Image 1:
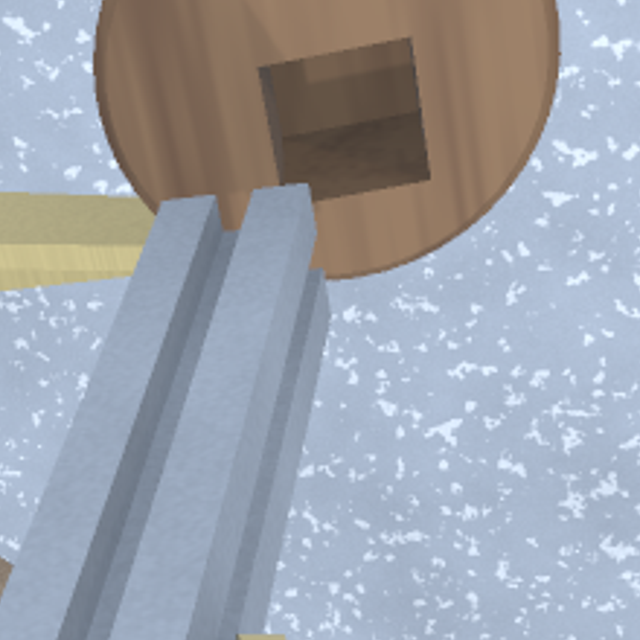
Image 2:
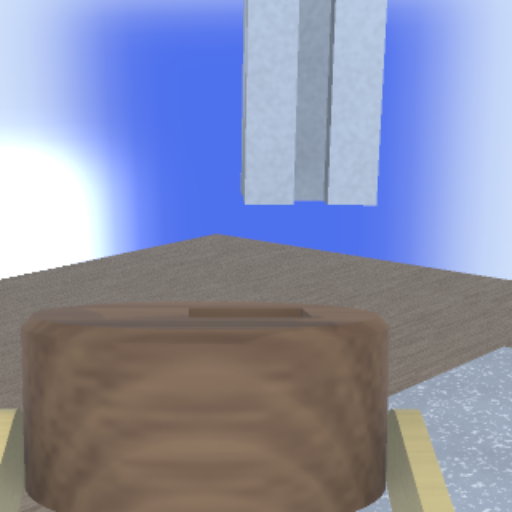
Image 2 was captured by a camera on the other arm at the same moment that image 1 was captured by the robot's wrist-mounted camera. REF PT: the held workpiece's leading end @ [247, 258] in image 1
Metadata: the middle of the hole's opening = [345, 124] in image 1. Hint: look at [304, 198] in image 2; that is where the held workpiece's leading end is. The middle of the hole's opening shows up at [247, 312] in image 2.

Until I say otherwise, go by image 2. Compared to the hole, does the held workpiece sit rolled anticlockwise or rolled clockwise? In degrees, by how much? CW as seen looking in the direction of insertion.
0°

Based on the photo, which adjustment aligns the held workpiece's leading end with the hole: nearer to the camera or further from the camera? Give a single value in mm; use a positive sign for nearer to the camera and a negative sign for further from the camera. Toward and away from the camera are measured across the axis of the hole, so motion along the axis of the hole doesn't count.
-11.1

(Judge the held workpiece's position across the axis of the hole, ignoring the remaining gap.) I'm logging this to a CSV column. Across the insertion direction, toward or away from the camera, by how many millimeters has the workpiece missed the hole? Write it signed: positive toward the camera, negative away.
11.1

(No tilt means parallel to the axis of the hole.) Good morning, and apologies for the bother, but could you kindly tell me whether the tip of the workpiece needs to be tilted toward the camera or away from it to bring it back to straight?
Toward

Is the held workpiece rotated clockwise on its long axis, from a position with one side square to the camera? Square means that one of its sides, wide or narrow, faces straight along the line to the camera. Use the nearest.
no

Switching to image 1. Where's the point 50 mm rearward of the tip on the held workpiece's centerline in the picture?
[160, 544]

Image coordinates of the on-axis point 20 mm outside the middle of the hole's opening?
[353, 202]

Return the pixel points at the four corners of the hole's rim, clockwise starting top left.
[257, 67], [411, 36], [431, 180], [284, 207]

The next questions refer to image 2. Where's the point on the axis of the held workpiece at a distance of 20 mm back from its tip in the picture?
[310, 23]

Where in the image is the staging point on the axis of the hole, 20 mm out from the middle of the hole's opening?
[248, 161]

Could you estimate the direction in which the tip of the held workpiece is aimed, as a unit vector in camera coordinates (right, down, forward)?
[0.00, 0.96, 0.28]

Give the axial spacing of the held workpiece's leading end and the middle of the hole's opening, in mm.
14.8 mm

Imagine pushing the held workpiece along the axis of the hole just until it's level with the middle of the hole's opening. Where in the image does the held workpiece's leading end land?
[302, 319]

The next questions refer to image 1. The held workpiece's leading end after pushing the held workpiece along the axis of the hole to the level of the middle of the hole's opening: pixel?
[248, 199]
